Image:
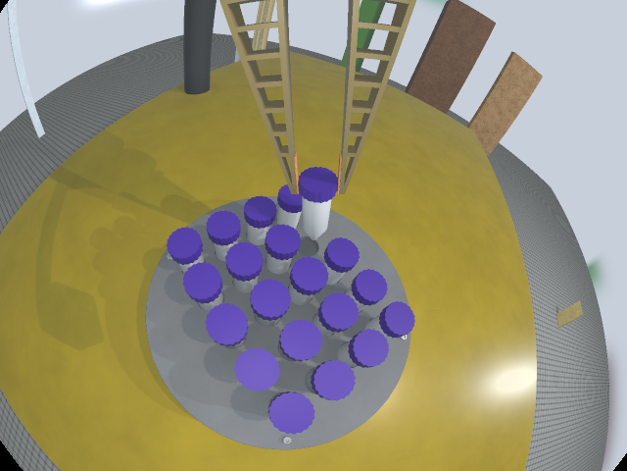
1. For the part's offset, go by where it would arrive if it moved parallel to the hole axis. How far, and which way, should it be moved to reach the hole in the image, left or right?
2.3 mm left
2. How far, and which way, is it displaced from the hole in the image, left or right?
2.3 mm right
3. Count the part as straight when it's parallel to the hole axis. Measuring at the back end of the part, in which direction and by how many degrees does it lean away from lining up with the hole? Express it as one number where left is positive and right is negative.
+10.3°
